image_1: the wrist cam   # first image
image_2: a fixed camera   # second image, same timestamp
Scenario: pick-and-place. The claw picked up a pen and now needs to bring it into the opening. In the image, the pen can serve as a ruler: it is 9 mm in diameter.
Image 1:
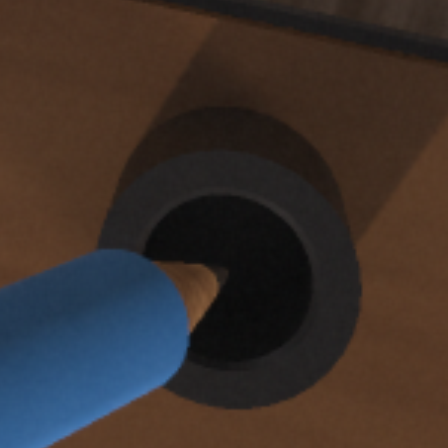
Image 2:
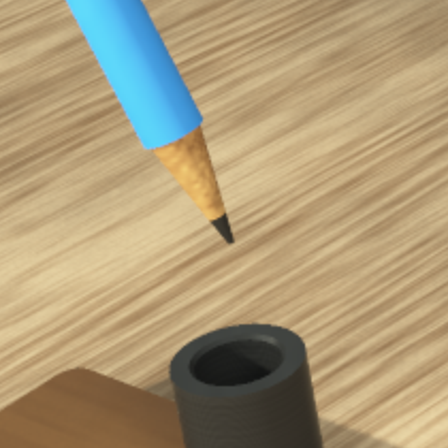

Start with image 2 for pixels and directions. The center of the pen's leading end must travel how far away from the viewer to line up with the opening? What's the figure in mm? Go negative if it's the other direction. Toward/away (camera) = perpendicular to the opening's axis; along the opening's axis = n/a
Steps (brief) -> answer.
Leading end at (231, 242), opening at (237, 359)
Gap along the axis ≈ 17.4 mm
Pushed straight in, it lands at (251, 346)
Its miss has a component of 10.1 px away from the viewer
Scale that way ≈ 3.56 px/mm
Offset = 10.1 / 3.56 = 2.8 mm
Final answer: -2.8
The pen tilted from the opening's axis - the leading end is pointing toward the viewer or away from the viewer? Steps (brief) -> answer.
If it were straight, the pen would be seen about 61° from end-on
It's seen about 74° from end-on
Its back end leans 74 - 61 = 13° away from the viewer, so its leading end points toward the viewer
Final answer: Toward
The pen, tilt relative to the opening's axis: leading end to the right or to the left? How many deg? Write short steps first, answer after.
Leading end at (231, 242)
30 mm back along its center line: (133, 56)
If it were straight, that would be at (195, 52)
The difference has a component of 61.6 px to the left
At about 7.49 px/mm, that's 61.6 / 7.49 = 8.2 mm
Its back end leans asin(8.2 / 30) = 16° that way, so its leading end points to the right
Final answer: 16° right
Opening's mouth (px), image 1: (225, 279)
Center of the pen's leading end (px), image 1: (222, 273)
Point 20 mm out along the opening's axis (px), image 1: (223, 333)
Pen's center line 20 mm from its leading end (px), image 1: (107, 326)
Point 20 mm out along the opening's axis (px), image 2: (214, 239)
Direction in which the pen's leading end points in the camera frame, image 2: [0.37, 0.85, 0.36]
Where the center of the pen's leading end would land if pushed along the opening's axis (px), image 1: (224, 231)
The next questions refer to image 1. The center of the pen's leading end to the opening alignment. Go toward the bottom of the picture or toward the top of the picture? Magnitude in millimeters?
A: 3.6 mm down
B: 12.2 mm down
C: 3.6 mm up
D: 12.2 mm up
A
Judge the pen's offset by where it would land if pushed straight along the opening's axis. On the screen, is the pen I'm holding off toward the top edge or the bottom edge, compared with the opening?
top
